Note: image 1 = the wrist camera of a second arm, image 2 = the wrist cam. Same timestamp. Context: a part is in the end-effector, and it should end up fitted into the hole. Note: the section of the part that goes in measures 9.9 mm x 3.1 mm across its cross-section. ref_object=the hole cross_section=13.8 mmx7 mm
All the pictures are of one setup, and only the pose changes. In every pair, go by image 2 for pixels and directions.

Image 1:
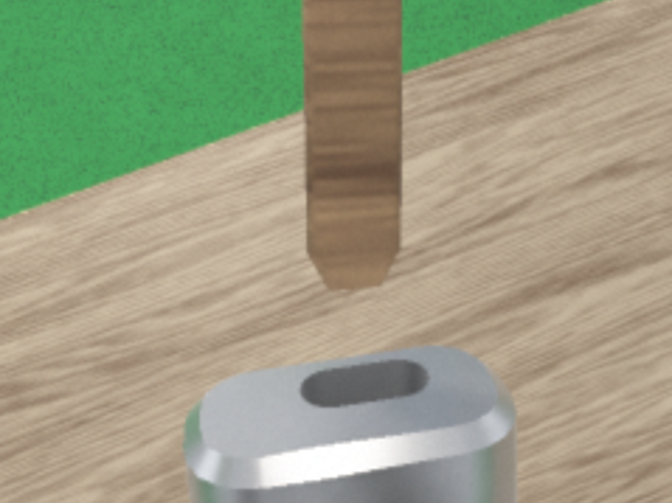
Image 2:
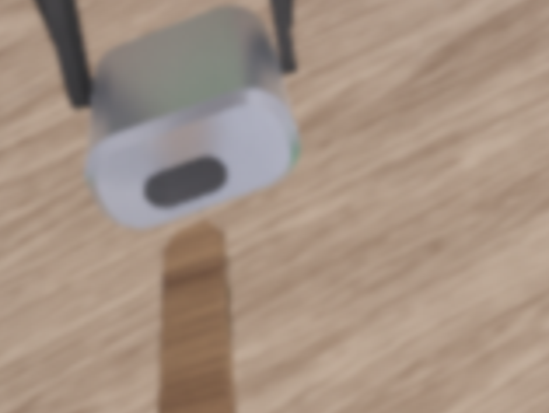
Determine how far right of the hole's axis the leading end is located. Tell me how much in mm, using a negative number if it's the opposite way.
+1

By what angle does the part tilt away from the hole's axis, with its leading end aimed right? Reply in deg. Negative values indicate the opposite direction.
+2.2

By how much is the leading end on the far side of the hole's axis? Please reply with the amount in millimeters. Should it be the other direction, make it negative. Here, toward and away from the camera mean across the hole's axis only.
+2
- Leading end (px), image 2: (194, 229)
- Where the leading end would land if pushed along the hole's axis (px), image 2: (191, 192)

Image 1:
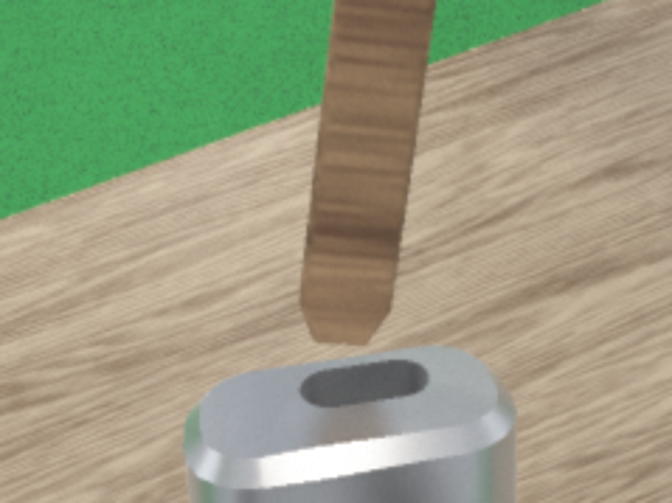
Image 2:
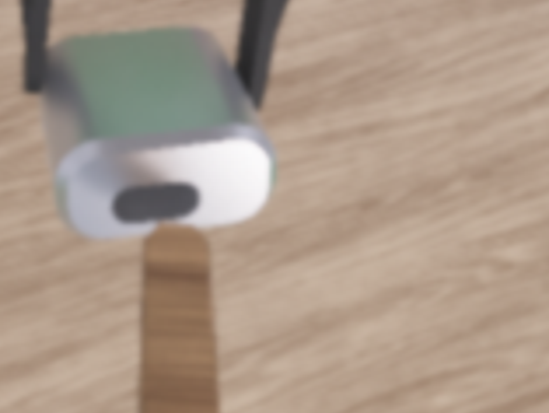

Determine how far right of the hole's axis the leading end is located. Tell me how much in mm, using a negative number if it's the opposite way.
+2

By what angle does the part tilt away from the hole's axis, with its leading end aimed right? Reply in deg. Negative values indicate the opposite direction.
+10.1

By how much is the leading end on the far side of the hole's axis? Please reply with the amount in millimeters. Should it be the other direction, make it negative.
+2
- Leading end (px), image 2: (176, 227)
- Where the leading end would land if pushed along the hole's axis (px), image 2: (170, 211)

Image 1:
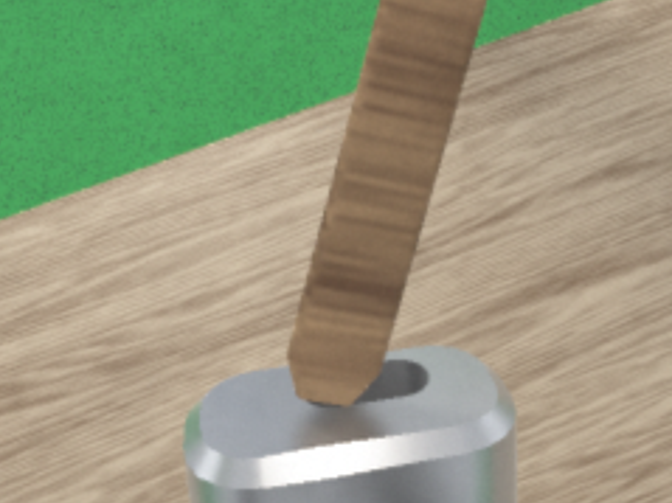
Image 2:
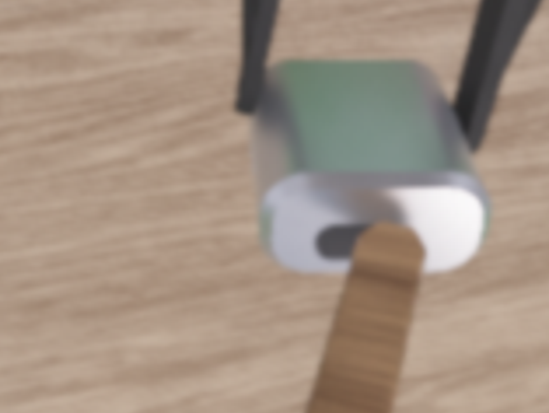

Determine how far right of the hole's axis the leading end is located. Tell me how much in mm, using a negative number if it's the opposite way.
+5

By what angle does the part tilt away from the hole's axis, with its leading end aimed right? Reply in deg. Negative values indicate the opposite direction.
+18.1

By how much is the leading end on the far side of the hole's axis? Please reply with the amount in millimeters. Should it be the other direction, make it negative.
-2
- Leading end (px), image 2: (396, 229)
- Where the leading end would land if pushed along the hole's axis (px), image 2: (395, 224)

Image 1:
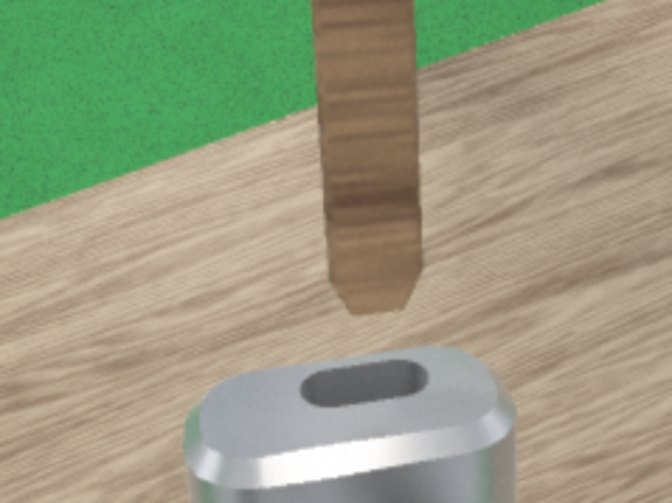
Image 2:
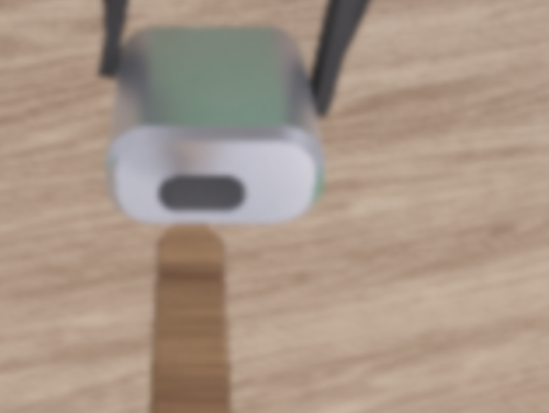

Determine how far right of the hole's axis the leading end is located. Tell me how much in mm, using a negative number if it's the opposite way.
-2

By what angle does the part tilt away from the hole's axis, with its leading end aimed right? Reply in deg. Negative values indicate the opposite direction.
+0.2

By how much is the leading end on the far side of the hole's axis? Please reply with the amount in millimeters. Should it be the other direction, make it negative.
0
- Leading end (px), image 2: (190, 227)
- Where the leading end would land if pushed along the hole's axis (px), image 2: (190, 196)
